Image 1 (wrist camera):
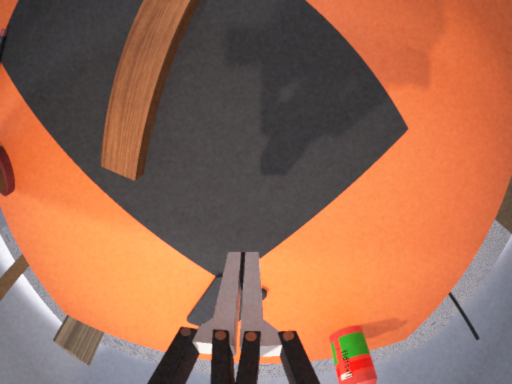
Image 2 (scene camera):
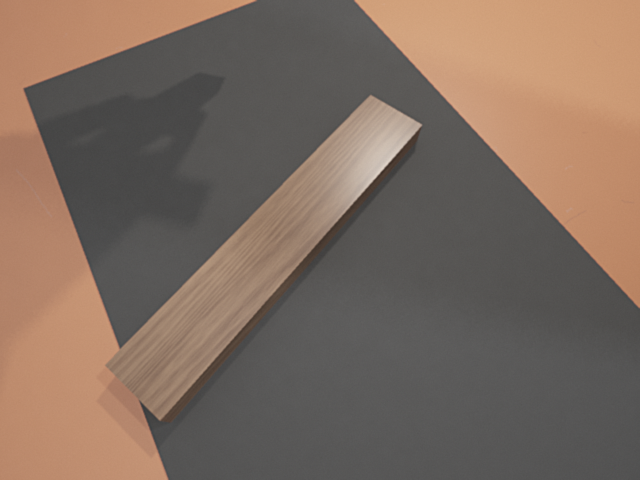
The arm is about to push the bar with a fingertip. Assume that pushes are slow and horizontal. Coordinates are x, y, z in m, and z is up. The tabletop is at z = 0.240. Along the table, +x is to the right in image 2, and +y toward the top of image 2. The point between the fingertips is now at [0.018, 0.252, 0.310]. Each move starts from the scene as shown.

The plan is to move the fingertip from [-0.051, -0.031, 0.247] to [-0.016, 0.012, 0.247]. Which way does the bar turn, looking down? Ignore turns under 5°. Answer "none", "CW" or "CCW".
none

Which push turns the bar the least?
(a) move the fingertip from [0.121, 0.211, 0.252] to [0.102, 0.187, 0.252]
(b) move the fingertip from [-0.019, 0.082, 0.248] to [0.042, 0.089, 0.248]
(a)

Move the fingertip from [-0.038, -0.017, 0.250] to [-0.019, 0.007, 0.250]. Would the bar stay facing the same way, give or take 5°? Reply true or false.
true

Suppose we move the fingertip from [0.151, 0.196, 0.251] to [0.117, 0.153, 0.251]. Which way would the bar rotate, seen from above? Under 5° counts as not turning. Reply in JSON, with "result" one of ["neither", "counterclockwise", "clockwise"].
{"result": "neither"}

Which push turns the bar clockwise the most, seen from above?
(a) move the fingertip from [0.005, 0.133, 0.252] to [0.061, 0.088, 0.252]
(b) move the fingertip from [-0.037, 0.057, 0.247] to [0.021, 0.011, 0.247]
(a)

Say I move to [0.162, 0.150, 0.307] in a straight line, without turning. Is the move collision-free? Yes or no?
Yes
